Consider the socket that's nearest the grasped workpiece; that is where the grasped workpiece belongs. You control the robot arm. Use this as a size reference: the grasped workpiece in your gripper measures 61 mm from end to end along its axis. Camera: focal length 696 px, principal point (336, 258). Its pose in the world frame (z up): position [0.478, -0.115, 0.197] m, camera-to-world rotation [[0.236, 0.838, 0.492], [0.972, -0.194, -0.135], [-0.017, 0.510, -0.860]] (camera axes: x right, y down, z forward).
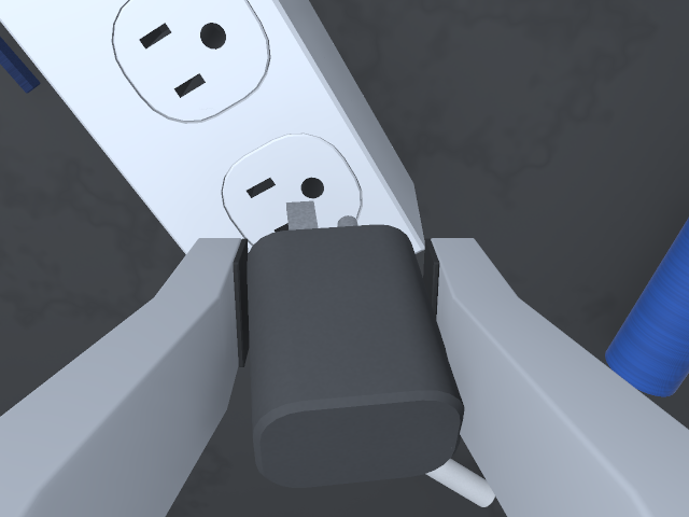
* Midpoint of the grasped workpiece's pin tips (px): (322, 224)
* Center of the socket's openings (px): (292, 198)
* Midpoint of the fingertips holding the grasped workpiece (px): (336, 288)
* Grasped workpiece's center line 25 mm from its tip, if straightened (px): (318, 281)
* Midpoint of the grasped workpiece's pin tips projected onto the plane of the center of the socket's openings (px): (323, 203)
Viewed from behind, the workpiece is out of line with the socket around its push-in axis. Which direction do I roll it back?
Counterclockwise
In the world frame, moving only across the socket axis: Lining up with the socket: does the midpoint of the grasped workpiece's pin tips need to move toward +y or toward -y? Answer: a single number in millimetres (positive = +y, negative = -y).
-7
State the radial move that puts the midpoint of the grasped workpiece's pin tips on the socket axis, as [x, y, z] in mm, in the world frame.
[-3.1, -7.3, 0.0]
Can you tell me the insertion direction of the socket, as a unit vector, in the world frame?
[0.00, 0.00, -1.00]
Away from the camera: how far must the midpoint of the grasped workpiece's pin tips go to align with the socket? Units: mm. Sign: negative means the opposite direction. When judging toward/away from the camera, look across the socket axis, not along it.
0
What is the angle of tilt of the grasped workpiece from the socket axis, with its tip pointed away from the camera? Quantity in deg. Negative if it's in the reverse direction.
-9
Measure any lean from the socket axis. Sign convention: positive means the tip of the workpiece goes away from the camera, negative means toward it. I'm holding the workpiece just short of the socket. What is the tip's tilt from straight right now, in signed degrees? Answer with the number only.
-9
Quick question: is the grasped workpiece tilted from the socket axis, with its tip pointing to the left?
Yes
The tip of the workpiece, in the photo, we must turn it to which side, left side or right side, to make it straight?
right
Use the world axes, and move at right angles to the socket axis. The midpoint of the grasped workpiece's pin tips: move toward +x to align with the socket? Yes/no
No
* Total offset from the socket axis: 8 mm
